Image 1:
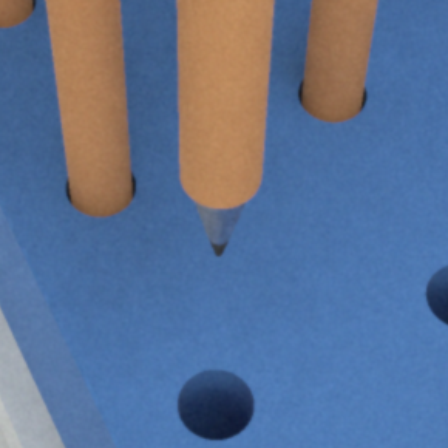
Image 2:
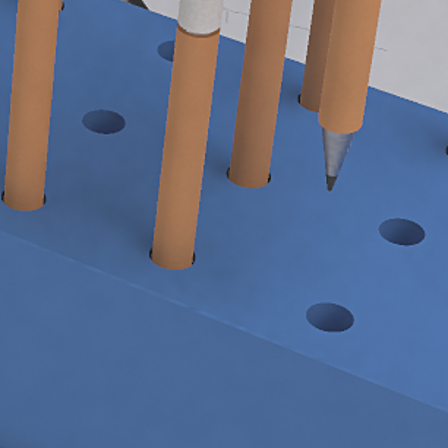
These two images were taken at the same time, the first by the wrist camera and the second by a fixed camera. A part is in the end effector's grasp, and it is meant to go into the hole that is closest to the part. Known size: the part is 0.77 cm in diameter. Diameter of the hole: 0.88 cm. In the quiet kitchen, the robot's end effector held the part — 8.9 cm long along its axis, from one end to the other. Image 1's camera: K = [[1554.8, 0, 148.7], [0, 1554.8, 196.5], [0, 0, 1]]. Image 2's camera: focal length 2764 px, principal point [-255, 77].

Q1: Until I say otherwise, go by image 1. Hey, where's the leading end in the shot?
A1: [218, 253]

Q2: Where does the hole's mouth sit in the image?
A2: [215, 404]

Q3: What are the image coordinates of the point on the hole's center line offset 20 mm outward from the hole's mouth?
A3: [218, 324]

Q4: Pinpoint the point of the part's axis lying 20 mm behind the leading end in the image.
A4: [221, 144]

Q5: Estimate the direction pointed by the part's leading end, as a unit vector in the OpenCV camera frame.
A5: [0.02, 0.53, 0.85]

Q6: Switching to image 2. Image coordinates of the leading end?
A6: [329, 189]

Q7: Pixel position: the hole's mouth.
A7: [329, 317]

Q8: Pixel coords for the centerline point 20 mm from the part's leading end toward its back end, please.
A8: [343, 98]

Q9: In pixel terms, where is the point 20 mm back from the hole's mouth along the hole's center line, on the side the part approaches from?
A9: [343, 230]

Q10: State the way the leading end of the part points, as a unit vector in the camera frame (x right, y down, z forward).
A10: [-0.01, 0.84, 0.55]

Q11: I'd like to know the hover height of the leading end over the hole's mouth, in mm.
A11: 26.0 mm

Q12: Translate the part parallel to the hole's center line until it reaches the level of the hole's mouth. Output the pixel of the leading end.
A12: [312, 302]

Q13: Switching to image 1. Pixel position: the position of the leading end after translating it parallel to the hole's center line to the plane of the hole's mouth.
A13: [215, 364]

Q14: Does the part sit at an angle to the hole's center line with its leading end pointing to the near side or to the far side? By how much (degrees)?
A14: 0.0°

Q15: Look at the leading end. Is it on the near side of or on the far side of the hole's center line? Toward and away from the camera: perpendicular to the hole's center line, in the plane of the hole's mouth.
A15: far side

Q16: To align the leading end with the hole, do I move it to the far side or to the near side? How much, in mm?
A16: near side, 5.1 mm

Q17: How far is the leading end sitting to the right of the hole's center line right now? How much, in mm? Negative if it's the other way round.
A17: -0.1

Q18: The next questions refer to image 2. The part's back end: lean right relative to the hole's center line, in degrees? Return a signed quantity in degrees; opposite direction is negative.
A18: 0.0
